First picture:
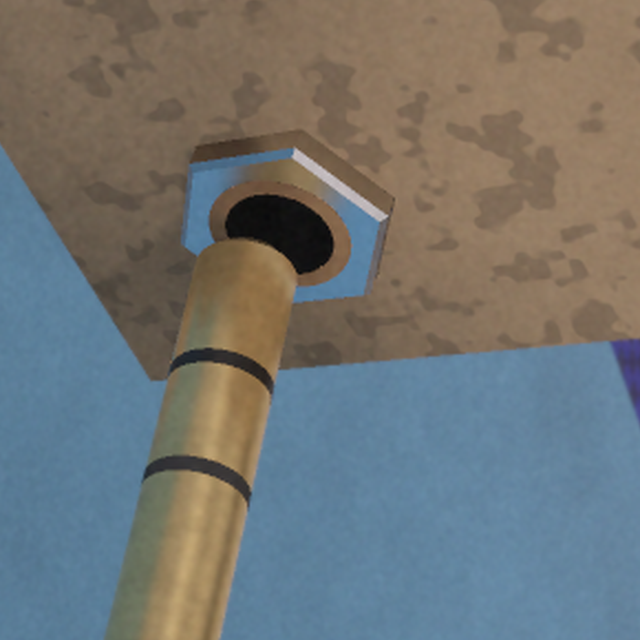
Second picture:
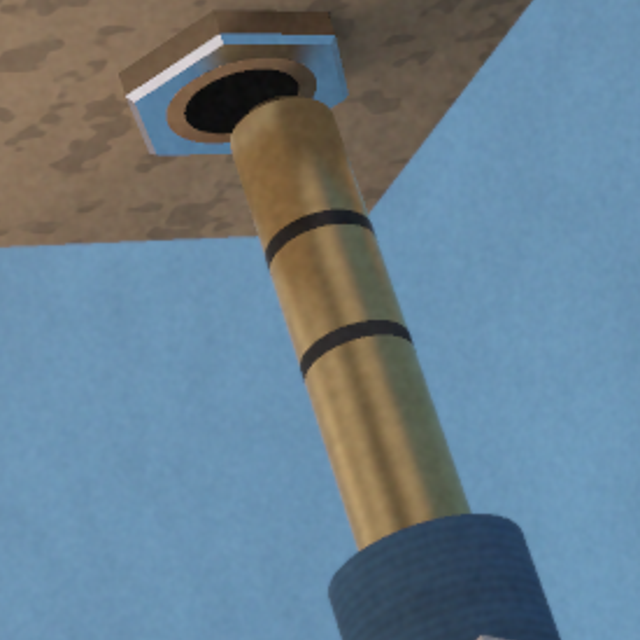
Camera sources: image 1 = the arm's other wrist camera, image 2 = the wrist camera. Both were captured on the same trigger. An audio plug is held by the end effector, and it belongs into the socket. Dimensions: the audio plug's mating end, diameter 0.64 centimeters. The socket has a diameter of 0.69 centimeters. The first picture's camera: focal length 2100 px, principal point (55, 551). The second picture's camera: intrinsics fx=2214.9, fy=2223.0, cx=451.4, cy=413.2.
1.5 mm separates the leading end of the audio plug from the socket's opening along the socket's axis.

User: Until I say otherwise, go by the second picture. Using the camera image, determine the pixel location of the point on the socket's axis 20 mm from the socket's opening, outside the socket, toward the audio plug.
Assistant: (331, 407)
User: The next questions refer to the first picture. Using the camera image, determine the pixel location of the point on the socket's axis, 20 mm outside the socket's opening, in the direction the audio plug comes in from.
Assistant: (186, 486)
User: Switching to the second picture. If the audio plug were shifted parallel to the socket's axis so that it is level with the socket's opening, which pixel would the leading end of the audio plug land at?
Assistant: (271, 97)
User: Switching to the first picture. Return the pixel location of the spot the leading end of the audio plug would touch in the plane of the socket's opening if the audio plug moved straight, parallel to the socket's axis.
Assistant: (255, 242)
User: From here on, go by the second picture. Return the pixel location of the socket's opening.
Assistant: (241, 101)
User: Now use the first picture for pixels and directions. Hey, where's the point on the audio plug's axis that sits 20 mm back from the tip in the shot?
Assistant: (185, 536)
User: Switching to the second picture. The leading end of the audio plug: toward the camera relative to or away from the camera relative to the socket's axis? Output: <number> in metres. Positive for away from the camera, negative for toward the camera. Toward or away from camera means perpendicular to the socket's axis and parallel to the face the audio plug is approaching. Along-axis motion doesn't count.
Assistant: 0.0006
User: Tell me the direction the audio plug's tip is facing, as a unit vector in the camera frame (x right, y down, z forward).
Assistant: [-0.29, -0.84, 0.46]
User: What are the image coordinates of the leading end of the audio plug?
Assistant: (278, 120)
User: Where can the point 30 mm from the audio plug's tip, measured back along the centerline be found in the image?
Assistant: (426, 566)
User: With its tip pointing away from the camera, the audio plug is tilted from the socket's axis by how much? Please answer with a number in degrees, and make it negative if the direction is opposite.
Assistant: 7
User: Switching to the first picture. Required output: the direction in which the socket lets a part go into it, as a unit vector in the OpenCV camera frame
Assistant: [0.32, -0.79, 0.52]
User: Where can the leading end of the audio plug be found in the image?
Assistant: (249, 260)
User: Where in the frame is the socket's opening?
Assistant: (279, 234)
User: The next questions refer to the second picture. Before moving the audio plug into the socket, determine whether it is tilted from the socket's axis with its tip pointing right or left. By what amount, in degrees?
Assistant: Left, 1°
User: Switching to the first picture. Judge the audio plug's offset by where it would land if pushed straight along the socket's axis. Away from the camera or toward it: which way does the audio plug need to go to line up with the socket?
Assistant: toward
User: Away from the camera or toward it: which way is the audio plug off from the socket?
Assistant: away
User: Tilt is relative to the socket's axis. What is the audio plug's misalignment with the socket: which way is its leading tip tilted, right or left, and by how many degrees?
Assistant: Left, 6 degrees
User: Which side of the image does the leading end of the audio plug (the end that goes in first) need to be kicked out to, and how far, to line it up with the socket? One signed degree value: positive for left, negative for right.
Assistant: -6°
